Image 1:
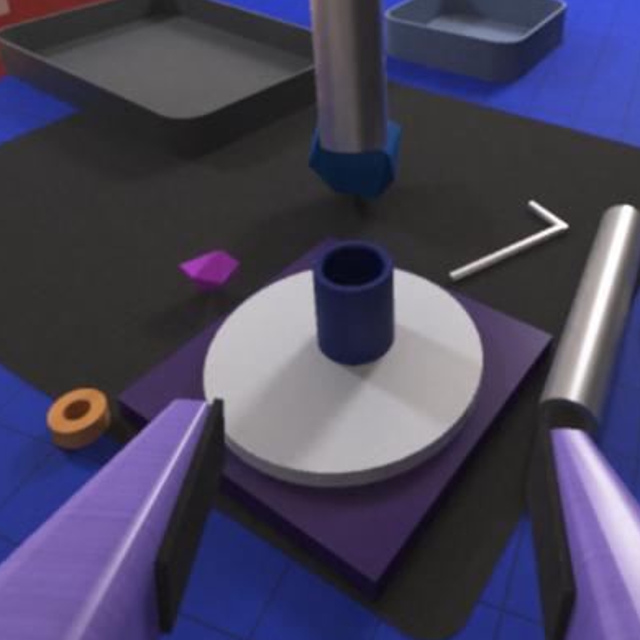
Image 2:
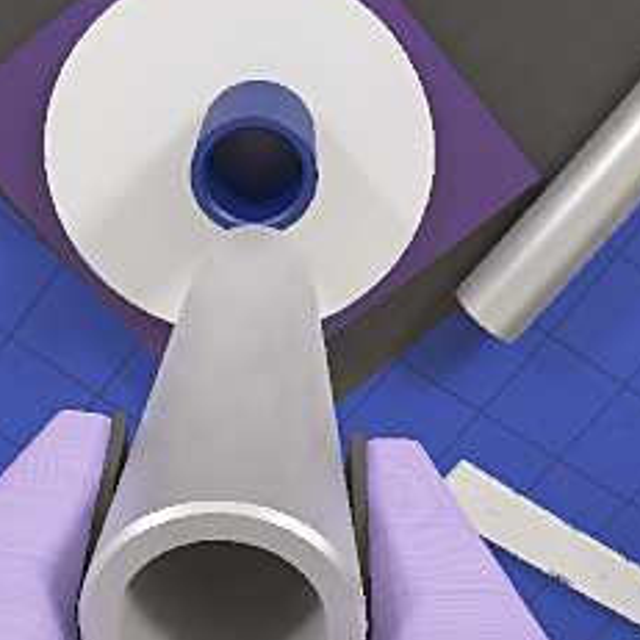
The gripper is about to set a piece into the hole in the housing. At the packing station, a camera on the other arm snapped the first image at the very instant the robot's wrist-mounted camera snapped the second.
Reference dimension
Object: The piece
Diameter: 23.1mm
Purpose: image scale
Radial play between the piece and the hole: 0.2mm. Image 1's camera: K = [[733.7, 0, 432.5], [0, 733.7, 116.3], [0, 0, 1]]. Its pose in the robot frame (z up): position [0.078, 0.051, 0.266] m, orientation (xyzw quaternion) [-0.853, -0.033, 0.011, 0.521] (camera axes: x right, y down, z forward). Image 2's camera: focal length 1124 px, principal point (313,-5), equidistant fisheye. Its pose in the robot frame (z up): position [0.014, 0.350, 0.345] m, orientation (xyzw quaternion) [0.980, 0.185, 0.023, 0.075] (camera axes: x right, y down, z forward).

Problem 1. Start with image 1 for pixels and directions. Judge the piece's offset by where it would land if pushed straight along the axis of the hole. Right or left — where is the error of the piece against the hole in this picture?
Right
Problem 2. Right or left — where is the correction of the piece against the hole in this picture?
Left
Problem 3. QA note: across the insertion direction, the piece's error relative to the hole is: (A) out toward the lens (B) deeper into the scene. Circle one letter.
A
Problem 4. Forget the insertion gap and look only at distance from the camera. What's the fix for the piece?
Move it away from the camera.
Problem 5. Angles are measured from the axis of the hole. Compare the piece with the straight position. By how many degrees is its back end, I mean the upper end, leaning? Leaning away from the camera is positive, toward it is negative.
+11°
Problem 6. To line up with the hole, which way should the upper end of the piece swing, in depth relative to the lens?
Toward the lens
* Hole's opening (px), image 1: (353,264)
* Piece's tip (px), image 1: (355,141)
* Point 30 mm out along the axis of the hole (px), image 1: (350,197)
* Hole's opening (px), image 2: (253,177)
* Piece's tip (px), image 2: (254,283)
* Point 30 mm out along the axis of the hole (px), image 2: (249,221)
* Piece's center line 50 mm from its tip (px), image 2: (247,355)
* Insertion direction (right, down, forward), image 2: [-0.02, -0.16, 0.99]
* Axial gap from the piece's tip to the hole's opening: 55 mm
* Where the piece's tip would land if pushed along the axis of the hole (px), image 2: (261,191)
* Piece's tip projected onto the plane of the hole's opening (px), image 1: (359,269)
